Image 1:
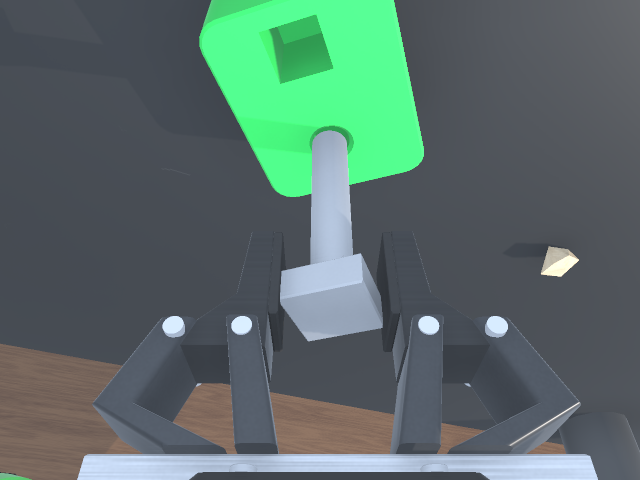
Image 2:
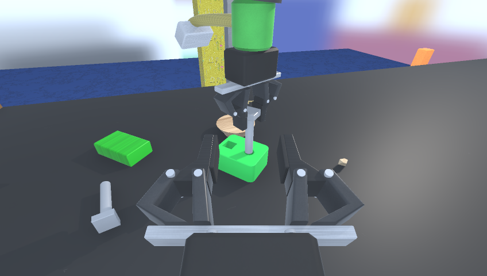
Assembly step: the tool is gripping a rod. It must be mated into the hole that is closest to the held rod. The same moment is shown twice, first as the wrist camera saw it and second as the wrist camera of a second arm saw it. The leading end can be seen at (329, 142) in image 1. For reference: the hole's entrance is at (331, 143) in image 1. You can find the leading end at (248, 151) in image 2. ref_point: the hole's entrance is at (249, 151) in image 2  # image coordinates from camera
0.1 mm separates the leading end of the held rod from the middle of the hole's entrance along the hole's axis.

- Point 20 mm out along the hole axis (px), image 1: (332, 182)
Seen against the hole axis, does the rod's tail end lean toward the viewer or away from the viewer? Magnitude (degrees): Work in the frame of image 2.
0°
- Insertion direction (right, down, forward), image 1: [0.00, -0.75, 0.66]
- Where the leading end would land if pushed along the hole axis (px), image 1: (329, 142)
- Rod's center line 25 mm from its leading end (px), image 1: (330, 192)
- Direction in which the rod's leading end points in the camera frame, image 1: [0.00, -0.75, 0.66]
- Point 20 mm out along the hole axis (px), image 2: (249, 141)
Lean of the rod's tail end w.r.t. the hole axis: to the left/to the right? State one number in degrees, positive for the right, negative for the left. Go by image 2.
0
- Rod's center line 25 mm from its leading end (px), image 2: (249, 138)
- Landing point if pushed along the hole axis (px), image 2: (248, 152)
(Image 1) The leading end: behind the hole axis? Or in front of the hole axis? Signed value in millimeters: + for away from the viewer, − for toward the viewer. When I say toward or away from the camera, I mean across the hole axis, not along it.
0
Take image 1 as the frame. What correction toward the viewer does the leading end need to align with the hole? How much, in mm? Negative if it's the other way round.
0
